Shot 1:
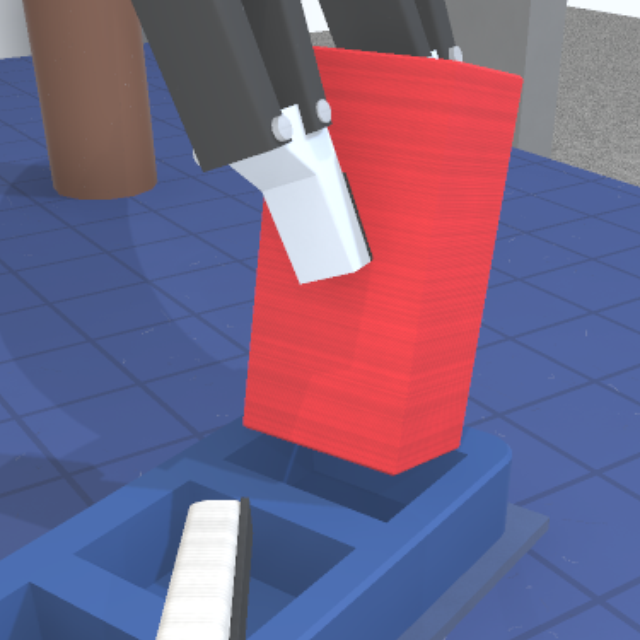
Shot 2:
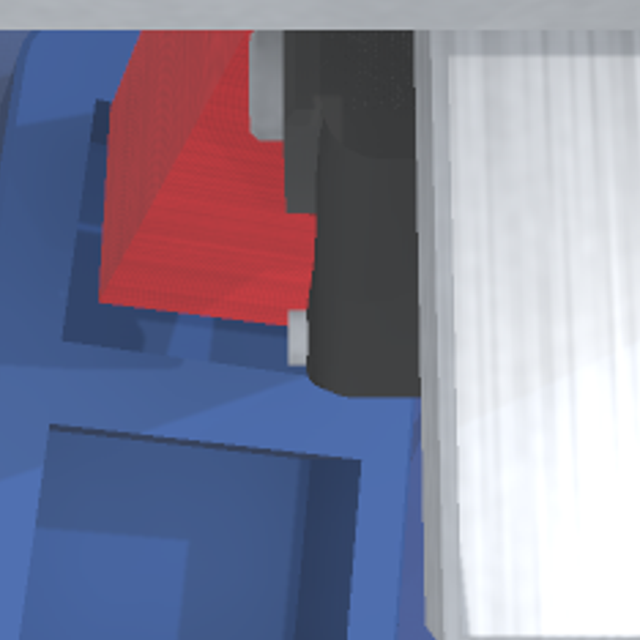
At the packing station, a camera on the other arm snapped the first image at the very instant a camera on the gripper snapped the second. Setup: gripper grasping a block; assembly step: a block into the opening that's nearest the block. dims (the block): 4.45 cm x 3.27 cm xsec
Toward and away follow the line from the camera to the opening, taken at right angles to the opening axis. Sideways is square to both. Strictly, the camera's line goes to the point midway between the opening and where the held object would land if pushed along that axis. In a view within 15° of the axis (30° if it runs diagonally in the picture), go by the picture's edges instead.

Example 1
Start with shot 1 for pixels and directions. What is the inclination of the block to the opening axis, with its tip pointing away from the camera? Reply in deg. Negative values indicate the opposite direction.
-12.0
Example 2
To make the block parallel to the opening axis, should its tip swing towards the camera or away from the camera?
Away
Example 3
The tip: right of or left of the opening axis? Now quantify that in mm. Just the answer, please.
Right, 1.5 mm
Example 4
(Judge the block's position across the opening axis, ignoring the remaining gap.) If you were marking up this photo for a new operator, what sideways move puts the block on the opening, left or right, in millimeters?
Left, 1.5 mm
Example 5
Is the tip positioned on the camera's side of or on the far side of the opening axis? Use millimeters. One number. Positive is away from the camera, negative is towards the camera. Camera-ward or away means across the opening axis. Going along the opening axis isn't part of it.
1.9
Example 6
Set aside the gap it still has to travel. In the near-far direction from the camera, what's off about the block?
It's too far from the camera.
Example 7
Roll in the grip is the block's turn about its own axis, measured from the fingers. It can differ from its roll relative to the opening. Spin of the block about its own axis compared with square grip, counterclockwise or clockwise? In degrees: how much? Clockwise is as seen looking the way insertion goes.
Clockwise, 4.6°
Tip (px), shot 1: (351, 438)
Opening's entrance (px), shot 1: (345, 457)
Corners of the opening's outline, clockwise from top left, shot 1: (222, 459), (312, 402), (468, 454), (386, 523)
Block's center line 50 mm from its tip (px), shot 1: (378, 236)
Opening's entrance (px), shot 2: (235, 245)
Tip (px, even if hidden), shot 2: (246, 224)
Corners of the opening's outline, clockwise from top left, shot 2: (95, 98), (386, 162), (367, 384), (61, 340)
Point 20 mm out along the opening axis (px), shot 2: (279, 219)
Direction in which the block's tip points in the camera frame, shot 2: [-0.36, 0.39, 0.85]
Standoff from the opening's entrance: 4.3 mm
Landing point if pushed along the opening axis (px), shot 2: (237, 230)
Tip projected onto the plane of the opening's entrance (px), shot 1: (351, 453)
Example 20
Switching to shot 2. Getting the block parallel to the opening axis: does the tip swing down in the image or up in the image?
Up
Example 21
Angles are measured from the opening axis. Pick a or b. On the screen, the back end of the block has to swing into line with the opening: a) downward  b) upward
a
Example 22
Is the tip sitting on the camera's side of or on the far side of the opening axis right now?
Far side
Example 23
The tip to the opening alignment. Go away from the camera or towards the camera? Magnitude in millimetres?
Towards, 1.7 mm
